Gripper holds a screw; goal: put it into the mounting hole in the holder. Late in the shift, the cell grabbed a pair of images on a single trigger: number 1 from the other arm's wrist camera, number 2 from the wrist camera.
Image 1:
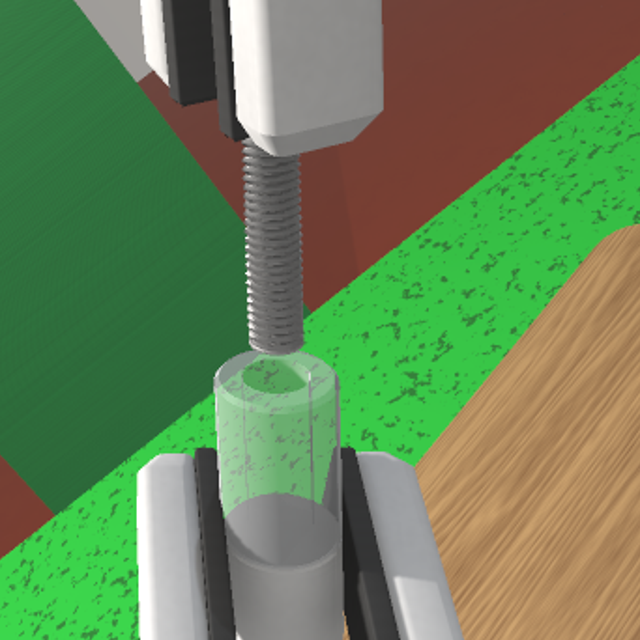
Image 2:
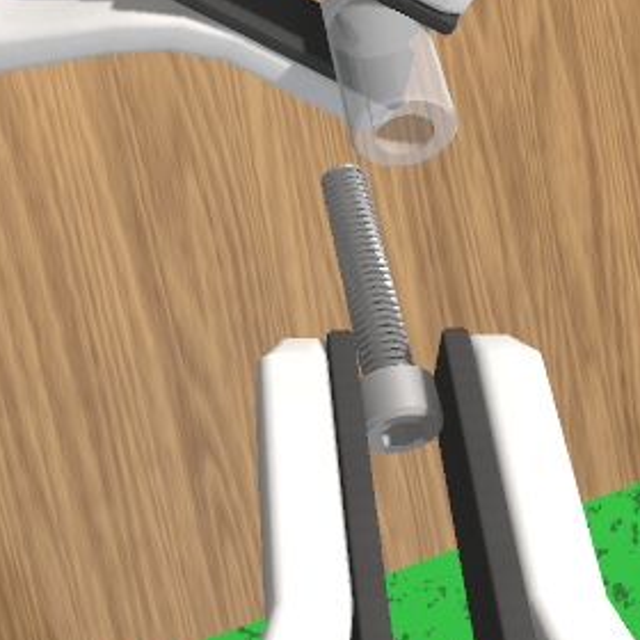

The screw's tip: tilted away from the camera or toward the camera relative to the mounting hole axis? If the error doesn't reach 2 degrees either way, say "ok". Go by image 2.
ok
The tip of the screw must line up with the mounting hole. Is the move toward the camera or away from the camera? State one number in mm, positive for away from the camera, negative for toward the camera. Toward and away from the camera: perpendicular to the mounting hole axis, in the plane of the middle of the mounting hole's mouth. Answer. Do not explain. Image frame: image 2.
5.3
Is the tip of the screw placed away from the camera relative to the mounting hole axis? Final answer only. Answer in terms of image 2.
No
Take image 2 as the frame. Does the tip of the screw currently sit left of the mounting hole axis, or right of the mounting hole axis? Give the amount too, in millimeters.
Left, 6.2 mm
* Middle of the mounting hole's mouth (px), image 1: (276,375)
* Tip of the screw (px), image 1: (276,343)
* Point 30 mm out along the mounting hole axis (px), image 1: (263,7)
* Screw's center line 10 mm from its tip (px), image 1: (272,209)
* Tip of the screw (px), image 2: (343,177)
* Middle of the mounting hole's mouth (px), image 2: (404,134)
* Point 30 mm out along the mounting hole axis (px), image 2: (491,460)
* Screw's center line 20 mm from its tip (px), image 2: (395,405)
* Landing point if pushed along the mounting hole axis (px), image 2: (329,113)
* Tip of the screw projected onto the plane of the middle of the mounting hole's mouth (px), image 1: (279,432)
